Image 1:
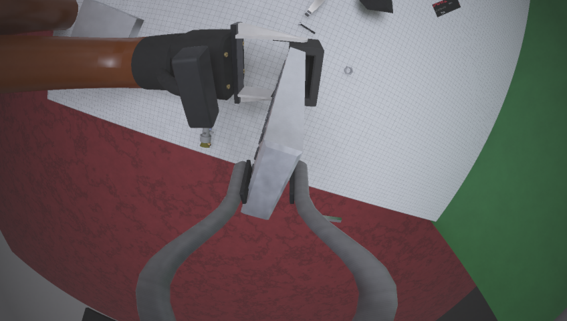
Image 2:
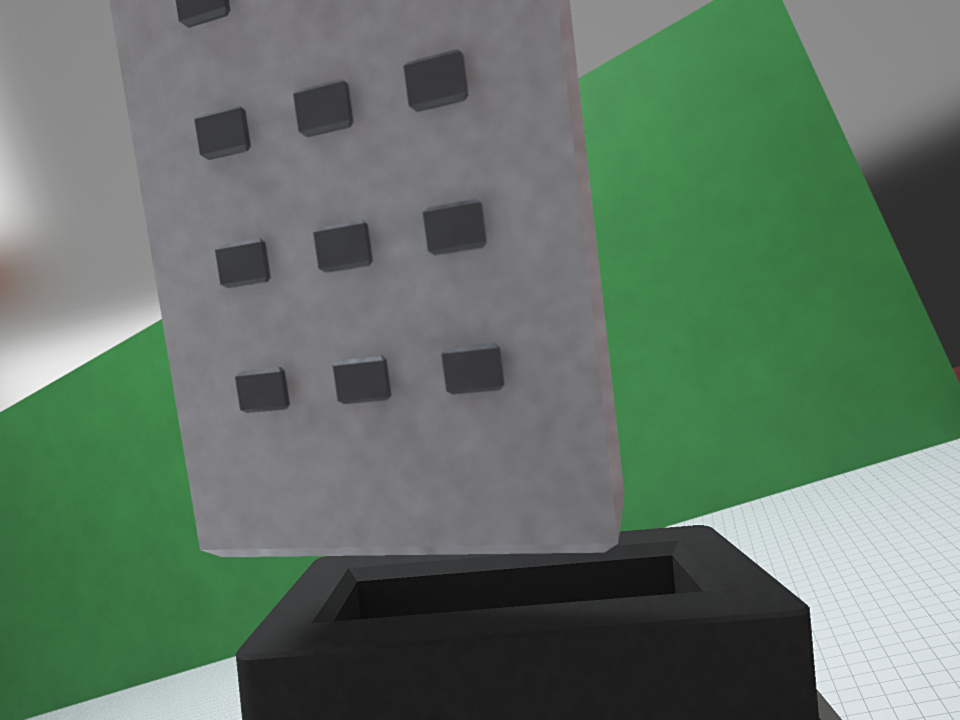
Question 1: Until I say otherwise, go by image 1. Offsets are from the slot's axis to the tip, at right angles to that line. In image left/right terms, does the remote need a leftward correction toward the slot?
No
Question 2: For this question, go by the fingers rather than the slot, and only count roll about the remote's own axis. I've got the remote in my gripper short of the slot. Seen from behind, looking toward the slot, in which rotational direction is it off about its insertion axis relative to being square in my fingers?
Clockwise
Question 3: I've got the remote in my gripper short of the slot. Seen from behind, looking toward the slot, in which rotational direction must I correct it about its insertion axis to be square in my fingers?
Counter-clockwise
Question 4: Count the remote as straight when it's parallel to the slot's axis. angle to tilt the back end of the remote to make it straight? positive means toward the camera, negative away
-2.4°
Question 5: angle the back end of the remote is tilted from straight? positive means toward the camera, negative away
+2.4°
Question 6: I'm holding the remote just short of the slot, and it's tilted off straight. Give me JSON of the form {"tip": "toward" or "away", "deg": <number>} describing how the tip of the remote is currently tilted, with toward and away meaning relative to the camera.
{"tip": "away", "deg": 2.4}
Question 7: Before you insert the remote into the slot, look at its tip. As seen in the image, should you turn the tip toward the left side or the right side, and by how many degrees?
The left side, 3.3 degrees
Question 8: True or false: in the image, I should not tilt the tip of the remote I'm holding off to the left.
False
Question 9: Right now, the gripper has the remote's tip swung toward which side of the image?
Right
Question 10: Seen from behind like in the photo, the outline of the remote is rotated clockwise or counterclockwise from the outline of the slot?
clockwise
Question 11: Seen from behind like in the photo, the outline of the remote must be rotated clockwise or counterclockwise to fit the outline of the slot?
counterclockwise
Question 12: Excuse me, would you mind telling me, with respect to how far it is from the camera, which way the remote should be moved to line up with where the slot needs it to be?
Farther from the camera
